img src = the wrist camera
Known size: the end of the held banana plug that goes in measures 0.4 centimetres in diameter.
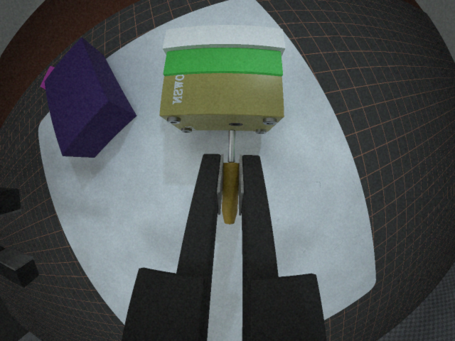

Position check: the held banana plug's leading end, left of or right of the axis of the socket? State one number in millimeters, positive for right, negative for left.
-2

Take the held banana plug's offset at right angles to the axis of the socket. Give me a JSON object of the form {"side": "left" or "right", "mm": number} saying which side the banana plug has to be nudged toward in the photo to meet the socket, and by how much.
{"side": "right", "mm": 2}

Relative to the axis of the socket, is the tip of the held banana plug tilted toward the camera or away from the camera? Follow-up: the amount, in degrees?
0°

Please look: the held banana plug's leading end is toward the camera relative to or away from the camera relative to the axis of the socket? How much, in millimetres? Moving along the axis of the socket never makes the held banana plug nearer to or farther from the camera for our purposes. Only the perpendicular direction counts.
Can't tell exactly from this view: somewhere between 4 mm toward and 7 mm away. A closer look or another angle would help.

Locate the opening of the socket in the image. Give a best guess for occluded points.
(235, 124)

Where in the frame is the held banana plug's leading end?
(232, 130)

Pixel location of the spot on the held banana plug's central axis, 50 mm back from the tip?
(229, 220)

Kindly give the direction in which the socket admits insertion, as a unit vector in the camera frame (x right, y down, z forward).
[0.02, -1.00, -0.03]

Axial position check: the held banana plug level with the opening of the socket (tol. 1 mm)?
no

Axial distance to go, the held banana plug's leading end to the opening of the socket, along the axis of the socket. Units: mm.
3 mm

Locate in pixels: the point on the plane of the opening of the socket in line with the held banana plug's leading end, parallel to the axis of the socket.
(232, 125)
